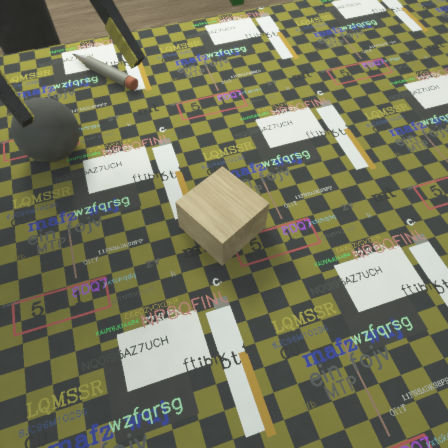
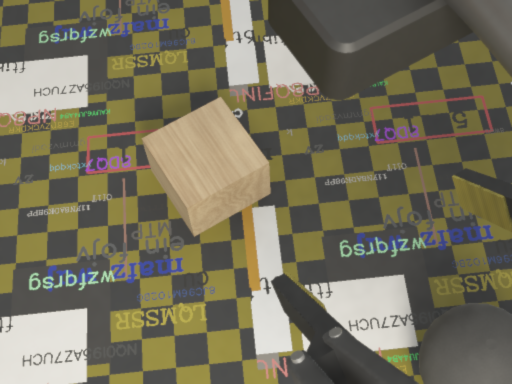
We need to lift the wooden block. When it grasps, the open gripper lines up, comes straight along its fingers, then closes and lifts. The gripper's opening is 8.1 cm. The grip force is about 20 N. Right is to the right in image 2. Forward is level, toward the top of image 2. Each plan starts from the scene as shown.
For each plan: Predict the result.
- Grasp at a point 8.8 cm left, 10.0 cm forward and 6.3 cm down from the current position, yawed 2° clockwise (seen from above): It's held firmly, and lifts cleanly.
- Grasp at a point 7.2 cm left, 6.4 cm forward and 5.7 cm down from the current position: It's held firmly, and lifts cleanly.
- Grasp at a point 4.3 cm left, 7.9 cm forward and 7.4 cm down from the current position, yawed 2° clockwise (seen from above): A finger hits the wooden block on the way in.
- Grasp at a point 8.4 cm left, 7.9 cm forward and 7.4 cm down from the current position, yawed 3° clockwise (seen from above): It's held firmly, and lifts cleanly.
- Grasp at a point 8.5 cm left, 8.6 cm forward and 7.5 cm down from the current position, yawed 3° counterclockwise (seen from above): It's held firmly, and lifts cleanly.
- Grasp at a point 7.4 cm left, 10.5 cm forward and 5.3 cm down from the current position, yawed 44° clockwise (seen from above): It slips out of the fingers as they lift.
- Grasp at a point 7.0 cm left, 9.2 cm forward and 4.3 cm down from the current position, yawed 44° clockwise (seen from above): The fingers miss it, and close on air.
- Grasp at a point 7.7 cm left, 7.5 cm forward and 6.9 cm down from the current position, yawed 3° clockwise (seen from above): It's held firmly, and lifts cleanly.
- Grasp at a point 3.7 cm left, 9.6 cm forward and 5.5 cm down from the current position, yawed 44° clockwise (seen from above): A finger hits the wooden block on the way in.
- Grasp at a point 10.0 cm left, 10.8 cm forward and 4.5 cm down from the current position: The fingers miss it, and close on air.
